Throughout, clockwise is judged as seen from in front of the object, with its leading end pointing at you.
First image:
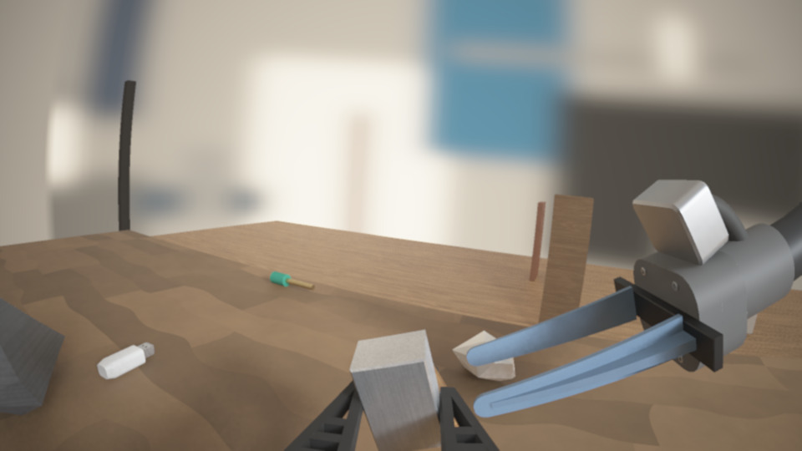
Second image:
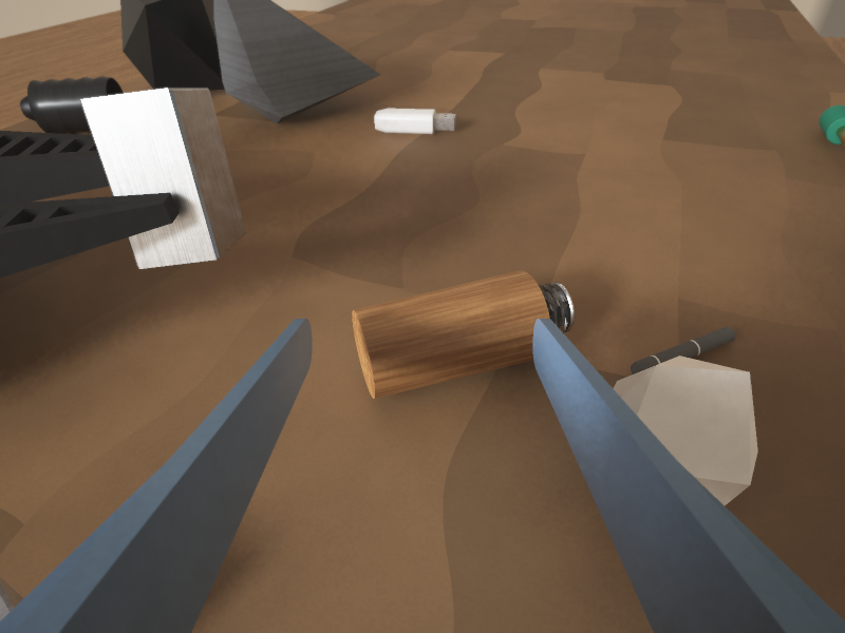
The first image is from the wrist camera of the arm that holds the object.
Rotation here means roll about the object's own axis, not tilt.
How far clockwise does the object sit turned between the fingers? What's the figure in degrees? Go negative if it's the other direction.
16
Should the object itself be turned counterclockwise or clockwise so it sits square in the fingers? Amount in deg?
counterclockwise, 16 degrees
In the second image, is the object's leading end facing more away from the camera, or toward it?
toward
